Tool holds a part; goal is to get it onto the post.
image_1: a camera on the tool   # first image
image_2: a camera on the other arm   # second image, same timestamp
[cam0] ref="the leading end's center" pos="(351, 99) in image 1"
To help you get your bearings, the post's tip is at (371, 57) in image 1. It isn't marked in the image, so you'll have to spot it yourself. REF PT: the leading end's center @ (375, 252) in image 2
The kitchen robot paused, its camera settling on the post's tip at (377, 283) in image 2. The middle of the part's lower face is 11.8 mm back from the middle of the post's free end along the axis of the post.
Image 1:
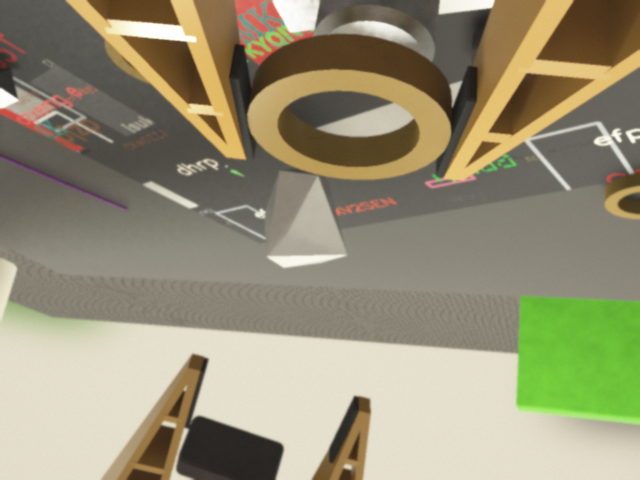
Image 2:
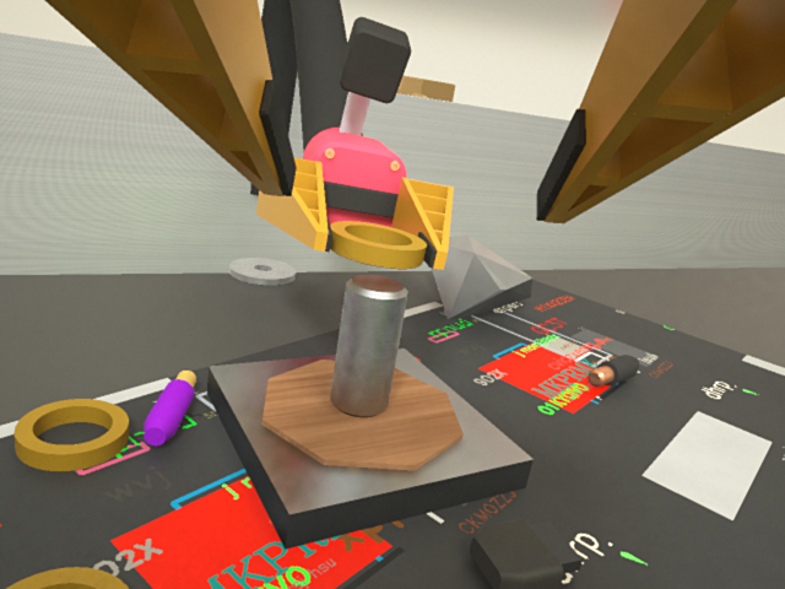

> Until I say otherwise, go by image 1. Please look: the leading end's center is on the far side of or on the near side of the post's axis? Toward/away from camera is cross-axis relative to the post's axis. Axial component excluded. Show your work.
Image 1: leading end at (351, 99), post at (371, 57)
Image 2: leading end at (375, 252), post at (377, 283)
Let g be the gap along the axis, d the offset away from image 1's camera, and s the offset to the right in image 1
s ≈ -2.7 mm
In image 1 it looks 8.3 mm out along the axis: 0.79 g + 0.61 d + 0.01 s = 8.3
In image 2 it looks 11.6 mm out along the axis: 0.95 g - 0.31 d + 0.05 s = 11.6
Solving: g = 11.8 mm, d = -1.6 mm
Answer: Near side
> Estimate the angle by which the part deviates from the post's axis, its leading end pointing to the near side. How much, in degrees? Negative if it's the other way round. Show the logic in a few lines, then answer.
Leading end at (351, 99)
10 mm back along its center line: (346, 145)
If it were straight, that would be at (344, 144)
The difference has a component of 0.2 px to the near side
At about 2.65 px/mm, that's 0.2 / 2.65 = 0.1 mm
Its tail end leans asin(0.1 / 10) = 1° that way, so its leading end points to the far side
Answer: -1
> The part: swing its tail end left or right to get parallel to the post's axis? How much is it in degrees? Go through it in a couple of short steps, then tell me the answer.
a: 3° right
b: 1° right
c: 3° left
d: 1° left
Leading end at (351, 99)
10 mm back along its center line: (346, 145)
If it were straight, that would be at (344, 144)
The difference has a component of 2.5 px right
At about 5.3 px/mm, that's 2.5 / 5.3 = 0.5 mm
Its tail end leans asin(0.5 / 10) = 3° that way, so its leading end points left
Answer: c
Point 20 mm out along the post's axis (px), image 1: (359, 143)
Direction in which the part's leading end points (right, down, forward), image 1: [0.10, -0.94, 0.34]
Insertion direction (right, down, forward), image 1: [0.15, -0.93, 0.33]
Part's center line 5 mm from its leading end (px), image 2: (377, 240)
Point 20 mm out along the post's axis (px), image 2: (385, 234)
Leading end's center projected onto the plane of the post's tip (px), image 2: (370, 281)
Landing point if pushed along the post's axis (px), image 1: (359, 49)
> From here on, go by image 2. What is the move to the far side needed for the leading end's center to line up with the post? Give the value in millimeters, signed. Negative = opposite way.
-1.3
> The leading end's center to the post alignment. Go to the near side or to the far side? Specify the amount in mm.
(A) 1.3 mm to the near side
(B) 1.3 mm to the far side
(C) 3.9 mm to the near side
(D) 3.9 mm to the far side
A
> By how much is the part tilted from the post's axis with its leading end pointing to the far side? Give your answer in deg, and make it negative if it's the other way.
-1
